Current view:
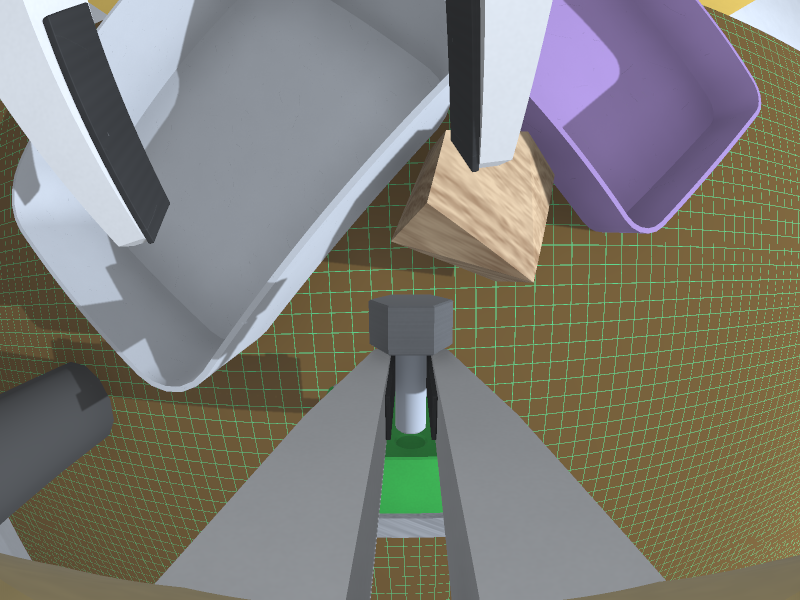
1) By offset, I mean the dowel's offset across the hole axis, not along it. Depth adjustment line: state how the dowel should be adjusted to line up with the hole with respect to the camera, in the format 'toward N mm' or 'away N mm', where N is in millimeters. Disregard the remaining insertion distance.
away 5 mm

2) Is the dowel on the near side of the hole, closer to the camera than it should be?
Yes

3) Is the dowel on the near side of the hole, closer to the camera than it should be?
Yes
